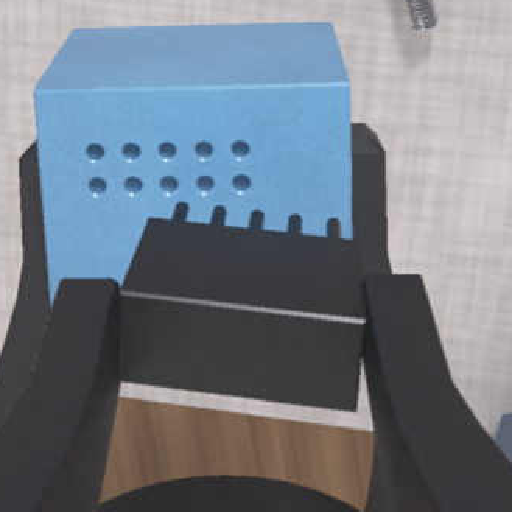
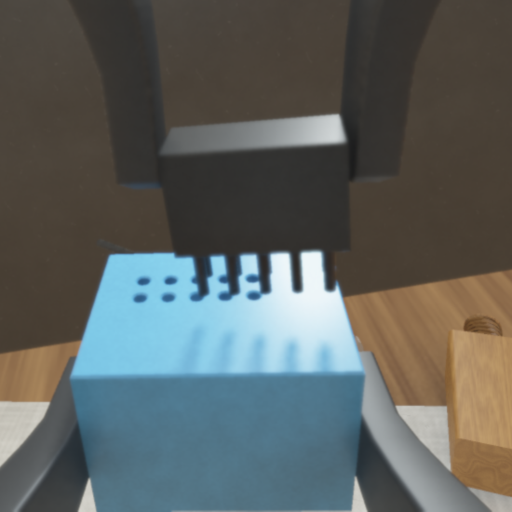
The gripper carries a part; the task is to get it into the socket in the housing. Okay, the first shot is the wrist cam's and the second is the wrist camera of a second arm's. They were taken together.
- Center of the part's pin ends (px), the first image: (256, 233)
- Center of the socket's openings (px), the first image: (168, 168)
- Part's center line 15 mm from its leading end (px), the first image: (246, 295)
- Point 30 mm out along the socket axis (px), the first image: (144, 285)
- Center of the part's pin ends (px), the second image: (266, 281)
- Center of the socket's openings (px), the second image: (197, 287)
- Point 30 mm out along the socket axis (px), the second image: (187, 133)
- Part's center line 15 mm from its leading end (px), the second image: (258, 202)
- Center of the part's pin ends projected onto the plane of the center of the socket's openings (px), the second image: (266, 310)
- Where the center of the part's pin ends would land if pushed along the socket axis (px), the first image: (255, 212)

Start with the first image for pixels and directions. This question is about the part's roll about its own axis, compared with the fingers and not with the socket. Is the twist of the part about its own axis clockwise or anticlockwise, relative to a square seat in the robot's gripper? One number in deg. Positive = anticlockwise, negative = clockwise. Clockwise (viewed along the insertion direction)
-5

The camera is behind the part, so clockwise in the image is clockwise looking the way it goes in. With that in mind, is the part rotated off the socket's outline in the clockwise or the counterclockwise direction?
It's rotated off in the clockwise direction.

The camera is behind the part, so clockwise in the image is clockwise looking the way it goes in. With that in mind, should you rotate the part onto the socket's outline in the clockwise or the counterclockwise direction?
Rotate it in the counterclockwise direction.

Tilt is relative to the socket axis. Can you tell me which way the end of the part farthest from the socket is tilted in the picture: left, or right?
Left

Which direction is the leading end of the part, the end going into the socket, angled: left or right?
right

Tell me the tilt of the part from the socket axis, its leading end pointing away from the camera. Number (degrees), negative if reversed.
-1

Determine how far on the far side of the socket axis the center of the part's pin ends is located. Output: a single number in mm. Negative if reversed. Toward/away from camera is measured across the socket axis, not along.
+5.3

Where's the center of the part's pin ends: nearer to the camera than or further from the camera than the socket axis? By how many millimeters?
5.3 mm further

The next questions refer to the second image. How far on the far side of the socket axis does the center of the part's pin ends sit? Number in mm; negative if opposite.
-6.9

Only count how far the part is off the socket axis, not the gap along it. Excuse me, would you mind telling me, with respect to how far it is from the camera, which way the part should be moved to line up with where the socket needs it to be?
Farther from the camera
